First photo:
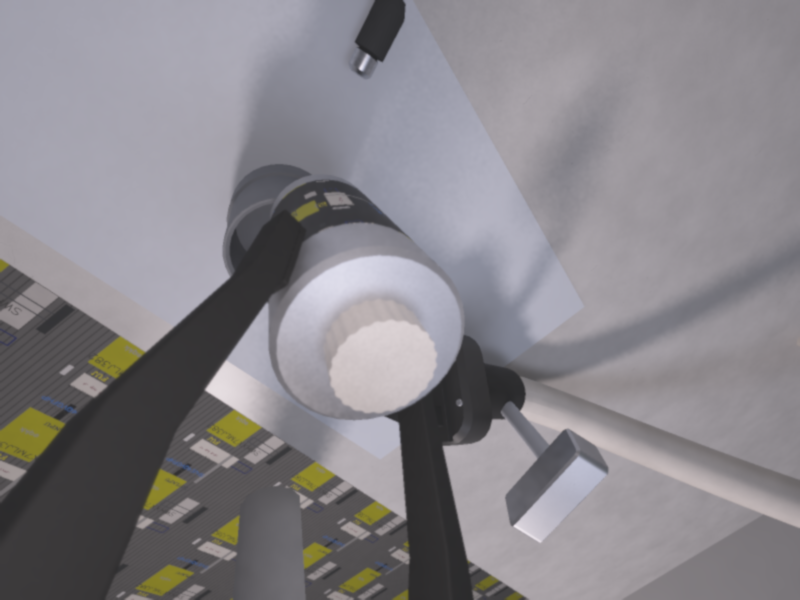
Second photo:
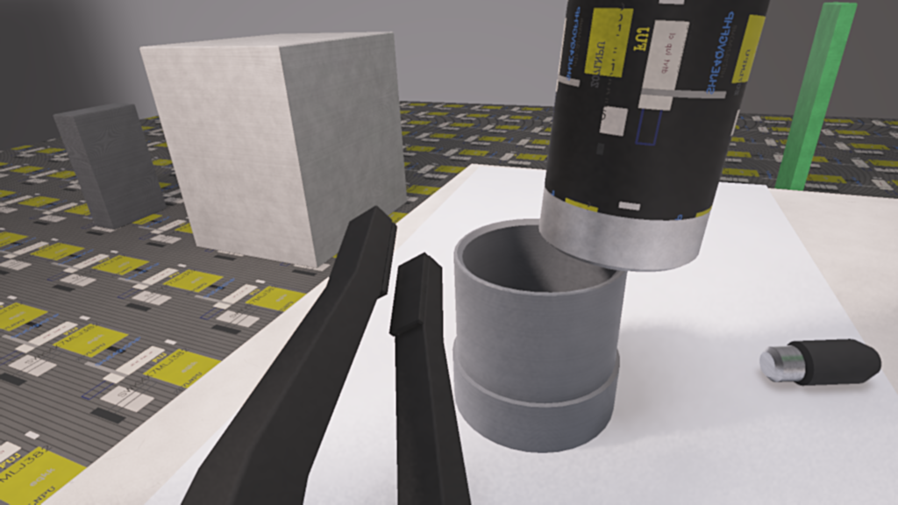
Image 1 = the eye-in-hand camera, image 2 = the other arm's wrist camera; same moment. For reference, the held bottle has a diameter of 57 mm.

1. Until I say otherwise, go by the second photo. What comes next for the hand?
Tilt the held bottle's back end 4° left and 3° toward the camera, pivoting on its leading end. Shift the held bottle 28.0 mm left and 1.4 mm away from the camera. Then guide it straight in.
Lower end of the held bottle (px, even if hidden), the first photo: x=323, y=227
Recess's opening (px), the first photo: x=286, y=255
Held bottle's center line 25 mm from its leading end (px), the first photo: x=328, y=240
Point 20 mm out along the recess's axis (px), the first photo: x=287, y=270
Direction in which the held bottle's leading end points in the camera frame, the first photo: [-0.28, -0.42, 0.86]
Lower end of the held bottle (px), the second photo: x=615, y=240
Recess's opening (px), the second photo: x=538, y=250
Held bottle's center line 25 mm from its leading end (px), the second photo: x=628, y=174
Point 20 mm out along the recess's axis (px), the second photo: x=541, y=202
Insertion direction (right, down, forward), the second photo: [0.03, 0.89, 0.45]
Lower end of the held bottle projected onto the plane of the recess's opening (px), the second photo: x=612, y=257
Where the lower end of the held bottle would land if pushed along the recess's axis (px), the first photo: x=321, y=222
